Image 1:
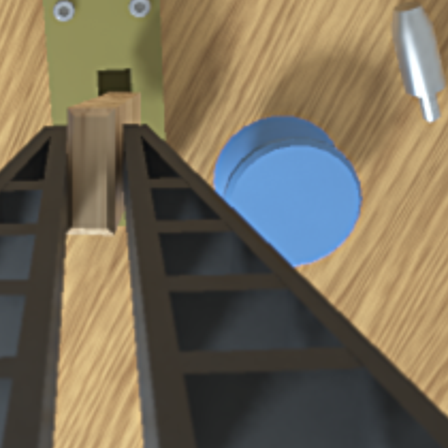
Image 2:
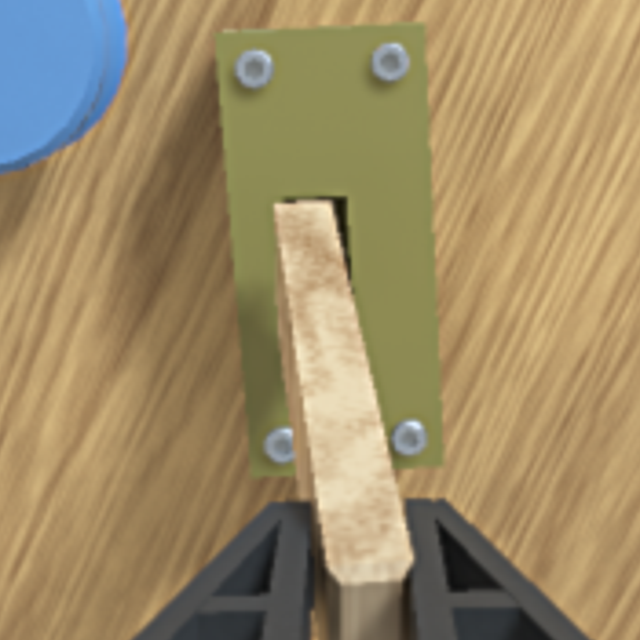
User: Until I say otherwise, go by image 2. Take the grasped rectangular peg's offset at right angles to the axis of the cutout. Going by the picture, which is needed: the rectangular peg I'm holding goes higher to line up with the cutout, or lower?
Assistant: lower
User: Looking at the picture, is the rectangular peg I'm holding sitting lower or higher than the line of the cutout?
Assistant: higher
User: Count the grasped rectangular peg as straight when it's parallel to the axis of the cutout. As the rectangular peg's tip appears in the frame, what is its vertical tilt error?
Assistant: Tip tilted up
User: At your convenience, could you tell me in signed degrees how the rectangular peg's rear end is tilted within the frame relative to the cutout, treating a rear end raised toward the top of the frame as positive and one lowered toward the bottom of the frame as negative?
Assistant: -17°
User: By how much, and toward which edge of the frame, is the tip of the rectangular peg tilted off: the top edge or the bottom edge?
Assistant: 17° toward the top edge
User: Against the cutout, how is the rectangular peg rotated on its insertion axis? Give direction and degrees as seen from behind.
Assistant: Clockwise 3°
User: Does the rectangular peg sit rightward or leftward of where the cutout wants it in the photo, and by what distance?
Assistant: Leftward, 2.2 mm
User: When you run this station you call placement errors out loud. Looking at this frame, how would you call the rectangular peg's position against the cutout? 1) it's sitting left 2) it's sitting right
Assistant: 1
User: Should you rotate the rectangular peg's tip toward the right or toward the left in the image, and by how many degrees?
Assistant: Toward the right, 6°
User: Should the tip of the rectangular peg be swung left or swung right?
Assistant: It should be swung right.
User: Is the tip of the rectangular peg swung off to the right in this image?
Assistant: No.
